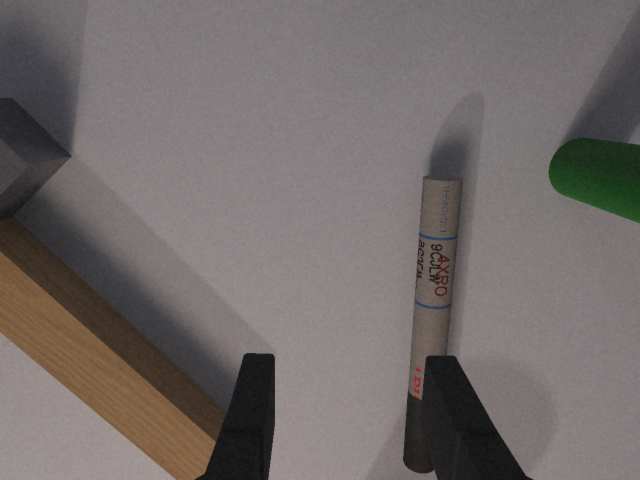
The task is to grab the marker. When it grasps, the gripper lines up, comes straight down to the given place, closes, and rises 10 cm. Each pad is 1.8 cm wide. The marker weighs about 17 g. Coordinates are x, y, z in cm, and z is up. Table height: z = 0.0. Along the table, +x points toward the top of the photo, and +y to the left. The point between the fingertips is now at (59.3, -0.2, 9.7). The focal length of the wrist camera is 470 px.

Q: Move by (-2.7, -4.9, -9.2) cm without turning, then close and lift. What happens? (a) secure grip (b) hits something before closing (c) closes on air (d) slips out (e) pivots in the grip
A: a

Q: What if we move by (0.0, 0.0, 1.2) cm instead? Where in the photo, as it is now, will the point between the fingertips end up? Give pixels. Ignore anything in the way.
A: (352, 421)

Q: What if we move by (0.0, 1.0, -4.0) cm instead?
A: (311, 320)

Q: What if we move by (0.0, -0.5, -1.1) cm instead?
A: (365, 366)

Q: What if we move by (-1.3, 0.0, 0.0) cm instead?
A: (347, 435)
